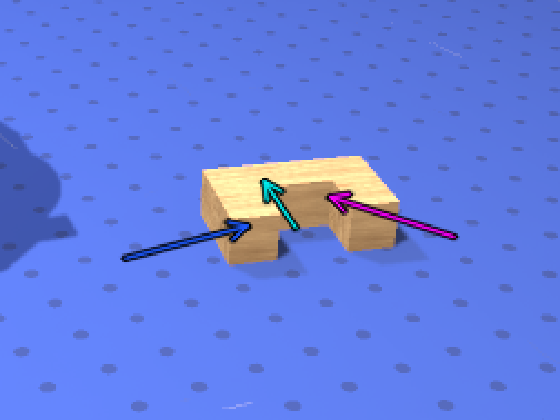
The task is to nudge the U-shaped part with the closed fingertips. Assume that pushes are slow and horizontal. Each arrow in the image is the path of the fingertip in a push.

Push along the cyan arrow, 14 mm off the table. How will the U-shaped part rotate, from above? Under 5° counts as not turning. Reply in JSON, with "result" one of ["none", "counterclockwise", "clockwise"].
{"result": "clockwise"}
